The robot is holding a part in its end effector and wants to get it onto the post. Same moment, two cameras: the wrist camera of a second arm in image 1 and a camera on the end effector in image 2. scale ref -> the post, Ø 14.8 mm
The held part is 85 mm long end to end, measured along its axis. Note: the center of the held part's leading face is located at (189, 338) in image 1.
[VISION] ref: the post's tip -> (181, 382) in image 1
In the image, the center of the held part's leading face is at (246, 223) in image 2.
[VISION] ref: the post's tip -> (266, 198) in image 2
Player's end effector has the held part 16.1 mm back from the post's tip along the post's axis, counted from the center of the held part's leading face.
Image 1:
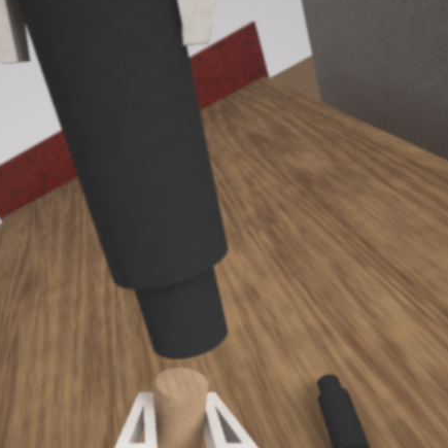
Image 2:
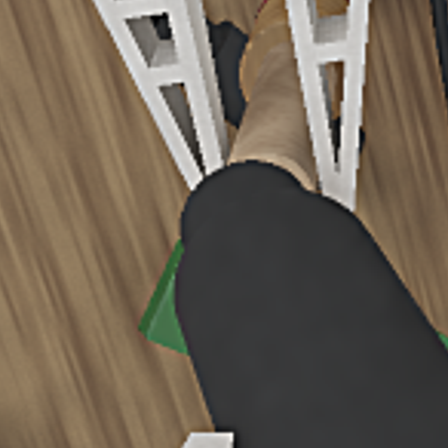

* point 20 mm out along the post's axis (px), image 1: (186, 319)
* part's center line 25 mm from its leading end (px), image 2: (284, 300)
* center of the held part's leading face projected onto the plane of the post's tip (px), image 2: (258, 181)
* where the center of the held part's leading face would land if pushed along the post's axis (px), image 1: (185, 389)
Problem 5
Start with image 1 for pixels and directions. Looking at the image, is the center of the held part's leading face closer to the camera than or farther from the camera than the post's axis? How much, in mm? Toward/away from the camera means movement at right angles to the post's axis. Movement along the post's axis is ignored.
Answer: 2.7 mm closer
